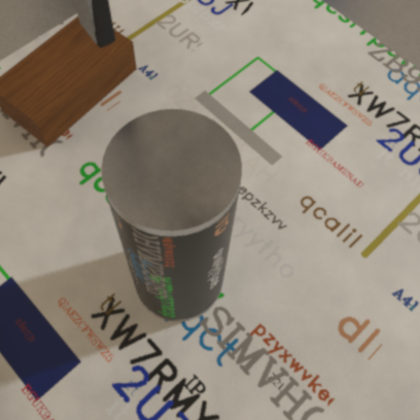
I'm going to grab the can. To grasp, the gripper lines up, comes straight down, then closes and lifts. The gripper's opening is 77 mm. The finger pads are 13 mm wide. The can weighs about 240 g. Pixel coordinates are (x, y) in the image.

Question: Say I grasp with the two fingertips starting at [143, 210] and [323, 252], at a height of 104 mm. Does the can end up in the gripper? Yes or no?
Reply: No
